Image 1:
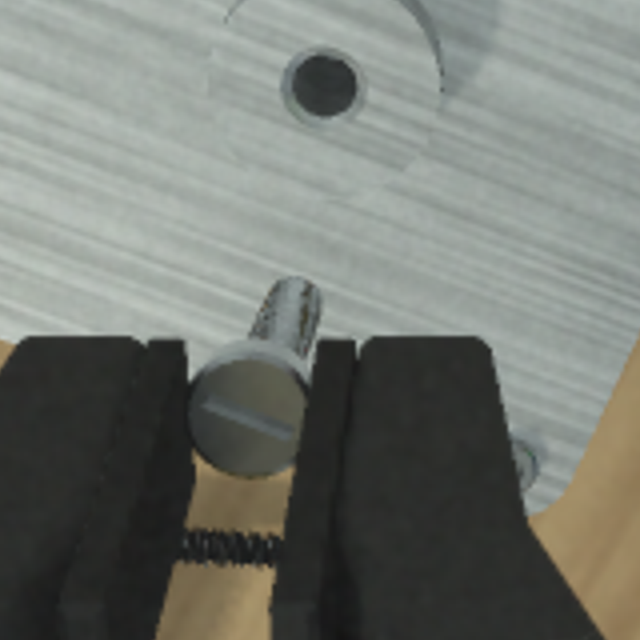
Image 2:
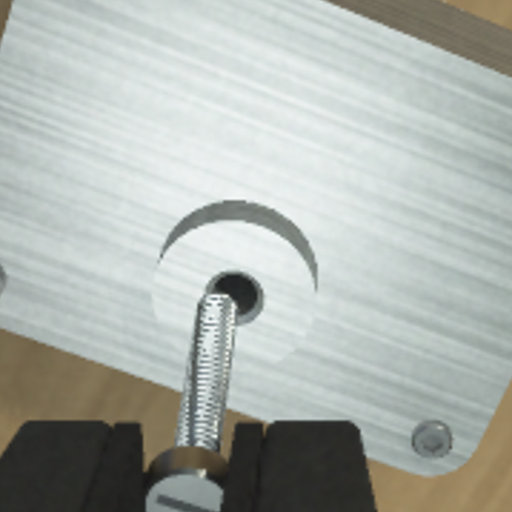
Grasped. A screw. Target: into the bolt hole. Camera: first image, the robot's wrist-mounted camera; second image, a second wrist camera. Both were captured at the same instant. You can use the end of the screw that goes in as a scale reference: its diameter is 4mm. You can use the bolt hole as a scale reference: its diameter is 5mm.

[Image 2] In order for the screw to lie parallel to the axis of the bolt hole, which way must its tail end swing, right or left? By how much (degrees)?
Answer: left, 2°

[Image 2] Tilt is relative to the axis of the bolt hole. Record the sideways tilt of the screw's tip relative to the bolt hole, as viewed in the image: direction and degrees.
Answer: Left, 2°

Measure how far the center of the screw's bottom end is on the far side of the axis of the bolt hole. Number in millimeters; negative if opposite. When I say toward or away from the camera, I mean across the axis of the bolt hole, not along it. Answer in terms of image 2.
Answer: -9

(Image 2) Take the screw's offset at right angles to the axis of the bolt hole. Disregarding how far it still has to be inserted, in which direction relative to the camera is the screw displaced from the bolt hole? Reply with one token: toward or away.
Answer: toward

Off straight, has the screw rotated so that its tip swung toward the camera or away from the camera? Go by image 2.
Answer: Toward the camera

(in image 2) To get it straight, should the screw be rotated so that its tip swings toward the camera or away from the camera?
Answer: Away from the camera
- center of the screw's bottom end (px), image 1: (295, 303)
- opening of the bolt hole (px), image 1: (323, 88)
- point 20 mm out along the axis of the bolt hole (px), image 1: (301, 167)
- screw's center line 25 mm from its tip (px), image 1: (257, 397)
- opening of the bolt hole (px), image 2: (234, 298)
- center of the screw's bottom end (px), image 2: (217, 308)
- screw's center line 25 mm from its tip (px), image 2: (193, 474)
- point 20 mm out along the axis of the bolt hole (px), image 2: (218, 381)
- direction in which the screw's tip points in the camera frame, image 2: [0.00, -0.62, 0.78]
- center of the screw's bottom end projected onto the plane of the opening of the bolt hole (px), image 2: (235, 220)
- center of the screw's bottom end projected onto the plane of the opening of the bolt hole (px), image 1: (320, 200)
